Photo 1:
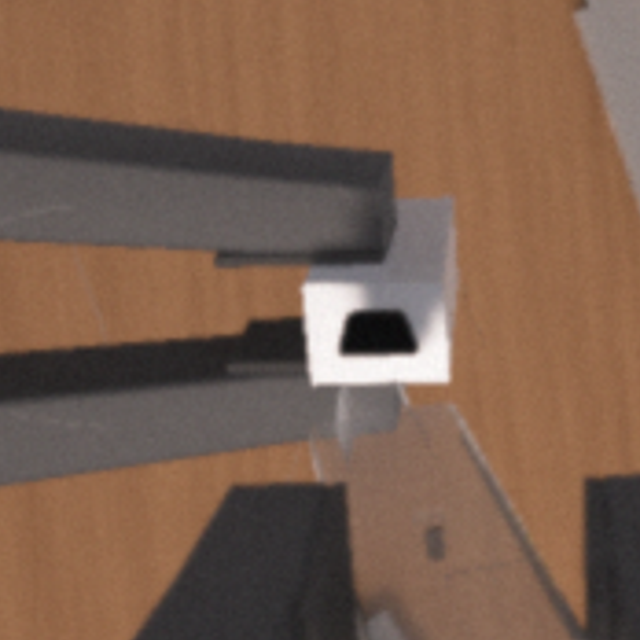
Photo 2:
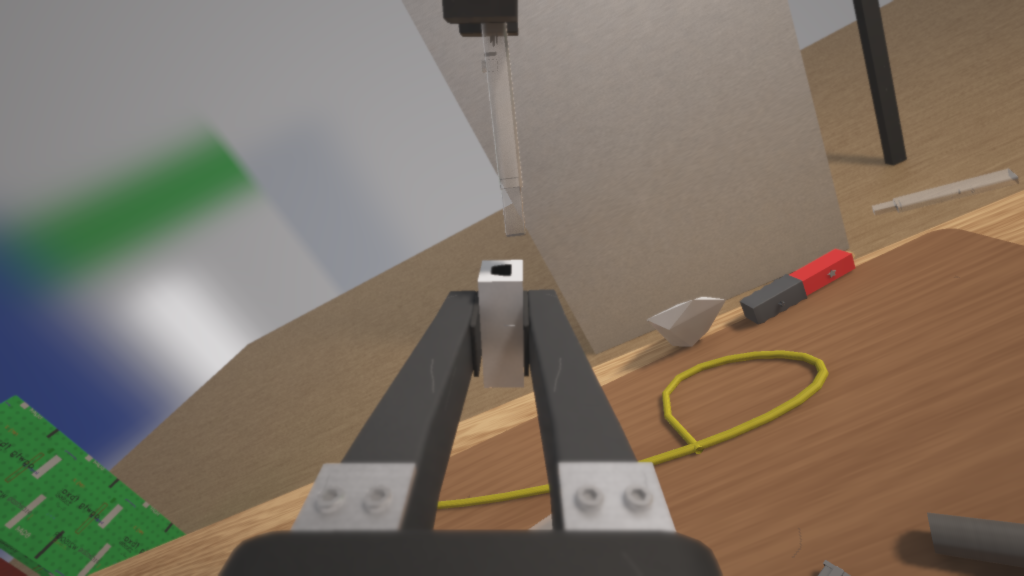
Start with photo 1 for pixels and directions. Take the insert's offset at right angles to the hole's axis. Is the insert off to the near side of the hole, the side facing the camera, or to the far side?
far
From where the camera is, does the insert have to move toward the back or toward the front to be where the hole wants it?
front
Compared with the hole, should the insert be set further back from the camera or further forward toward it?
Further forward
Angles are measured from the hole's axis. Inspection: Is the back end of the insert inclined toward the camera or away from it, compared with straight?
The back end is inclined 8° toward the camera.
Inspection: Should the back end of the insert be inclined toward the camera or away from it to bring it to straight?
The back end should be inclined 8° away from the camera.
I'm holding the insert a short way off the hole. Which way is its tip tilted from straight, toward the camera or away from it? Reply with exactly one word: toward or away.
away
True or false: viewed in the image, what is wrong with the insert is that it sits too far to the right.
True
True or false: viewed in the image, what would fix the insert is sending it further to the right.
False
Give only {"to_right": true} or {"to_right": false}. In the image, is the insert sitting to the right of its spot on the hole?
{"to_right": true}
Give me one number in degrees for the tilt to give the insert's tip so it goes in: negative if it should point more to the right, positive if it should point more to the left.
-10°
